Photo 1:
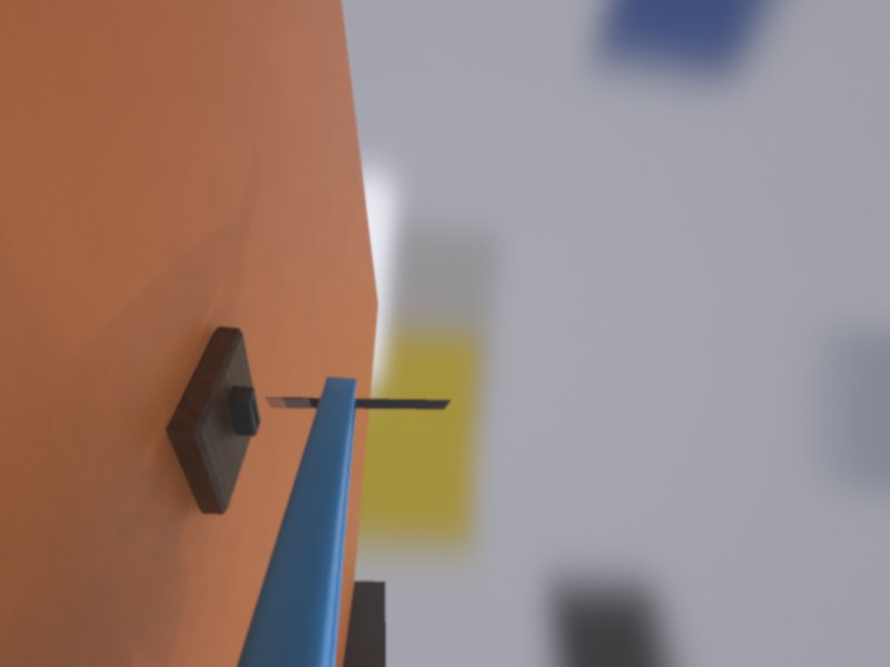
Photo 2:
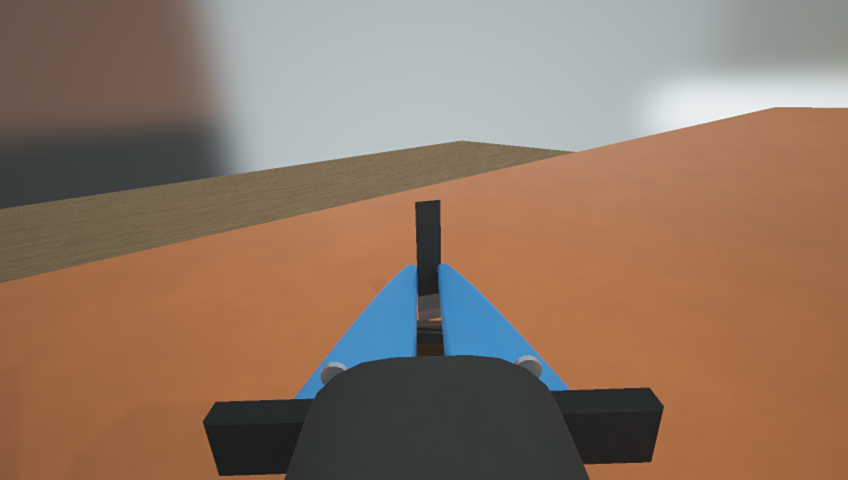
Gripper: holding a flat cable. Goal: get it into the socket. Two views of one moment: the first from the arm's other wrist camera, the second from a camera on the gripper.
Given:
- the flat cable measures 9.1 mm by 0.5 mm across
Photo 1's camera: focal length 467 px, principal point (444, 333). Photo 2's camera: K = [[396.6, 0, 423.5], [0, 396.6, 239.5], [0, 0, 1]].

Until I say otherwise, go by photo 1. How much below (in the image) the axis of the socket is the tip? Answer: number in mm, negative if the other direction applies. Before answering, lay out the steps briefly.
Tip at (268, 402), socket at (255, 412)
Gap along the axis ≈ 2.2 mm
Pushed straight in, it lands at (259, 401)
Its miss has a component of 10.6 px up in the image
Scale that way ≈ 4.19 px/mm
Offset = 10.6 / 4.19 = 2.5 mm
So: -2.5
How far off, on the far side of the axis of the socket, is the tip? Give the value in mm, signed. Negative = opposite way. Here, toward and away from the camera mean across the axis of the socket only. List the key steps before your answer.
Photo 1: tip at (268, 402), socket at (255, 412)
Photo 2: tip at (430, 319), socket at (430, 328)
Let g be the gap along the axis, d the offset away from photo 1's camera, and s the offset downward in photo 1
s ≈ -2.5 mm
In photo 1 it looks 2.6 mm out along the axis: 0.97 g + 0.24 d = 2.6
In photo 2 it looks 0.1 mm across the axis (right is positive): 0.84 d + 0.54 s = 0.1
Solving: g = 2.3 mm, d = 1.7 mm
So: 1.7
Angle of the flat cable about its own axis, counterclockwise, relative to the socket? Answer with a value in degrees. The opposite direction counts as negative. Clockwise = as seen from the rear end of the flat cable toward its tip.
24
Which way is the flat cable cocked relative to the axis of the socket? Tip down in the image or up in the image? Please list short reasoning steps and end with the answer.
Tip at (268, 402)
30 mm back along its center line: (390, 404)
If it were straight, that would be at (390, 410)
The difference has a component of 6.4 px up in the image
At about 3.96 px/mm, that's 6.4 / 3.96 = 1.6 mm
Its rear end leans asin(1.6 / 30) = 3° that way, so its tip points down in the image
So: down
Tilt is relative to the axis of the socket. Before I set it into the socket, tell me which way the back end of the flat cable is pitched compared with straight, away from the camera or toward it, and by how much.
Away from the camera by 3°
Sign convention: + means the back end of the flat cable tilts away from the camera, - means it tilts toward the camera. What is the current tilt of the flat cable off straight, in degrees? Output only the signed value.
+3
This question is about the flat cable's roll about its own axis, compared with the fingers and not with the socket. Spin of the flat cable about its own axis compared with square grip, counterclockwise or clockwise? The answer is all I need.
counterclockwise
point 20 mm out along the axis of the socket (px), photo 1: (340, 417)
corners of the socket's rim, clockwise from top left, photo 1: (253, 396), (259, 422), (257, 427), (252, 401)
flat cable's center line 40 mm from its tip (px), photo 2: (428, 214)
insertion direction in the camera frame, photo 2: [0.04, 0.93, 0.36]
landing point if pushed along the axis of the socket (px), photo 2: (430, 324)
